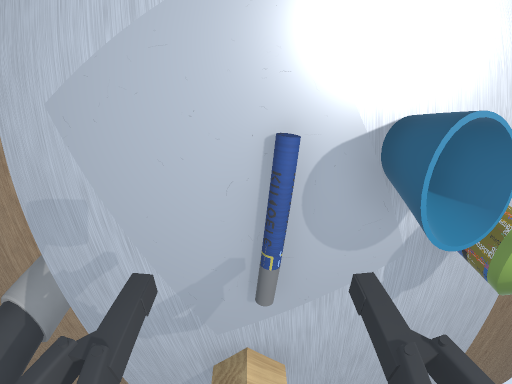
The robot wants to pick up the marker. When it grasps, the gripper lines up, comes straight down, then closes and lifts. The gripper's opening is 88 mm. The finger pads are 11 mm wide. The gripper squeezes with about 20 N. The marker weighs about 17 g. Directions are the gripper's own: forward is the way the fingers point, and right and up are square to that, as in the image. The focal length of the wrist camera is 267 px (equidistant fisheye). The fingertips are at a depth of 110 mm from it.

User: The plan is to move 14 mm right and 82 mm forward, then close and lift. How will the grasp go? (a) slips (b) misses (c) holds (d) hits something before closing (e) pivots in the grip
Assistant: c
